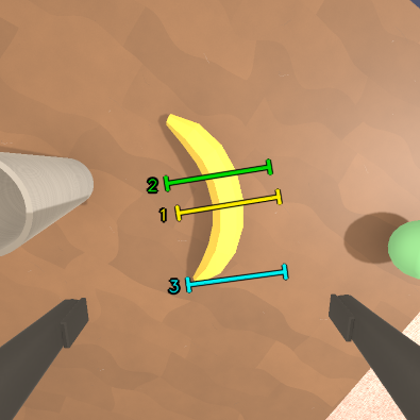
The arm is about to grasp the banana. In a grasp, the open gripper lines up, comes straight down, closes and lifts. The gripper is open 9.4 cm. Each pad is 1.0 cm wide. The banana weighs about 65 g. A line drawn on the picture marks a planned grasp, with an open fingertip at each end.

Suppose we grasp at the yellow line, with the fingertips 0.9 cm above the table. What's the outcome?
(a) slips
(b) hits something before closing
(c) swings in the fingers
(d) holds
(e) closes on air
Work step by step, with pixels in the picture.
Open fingertips: [178, 213] and [278, 196]
Way in: clear.
The fingers overlap it by 1.6 cm from their tips.
Width at the pads: 2.8 cm
Once gripped, the pads press on it head-on.
Weight: about 65 g
Center of mass: [216, 203], 1.0 cm horizontally from the middle of where it's gripped
The pads can hold that.
Answer: d
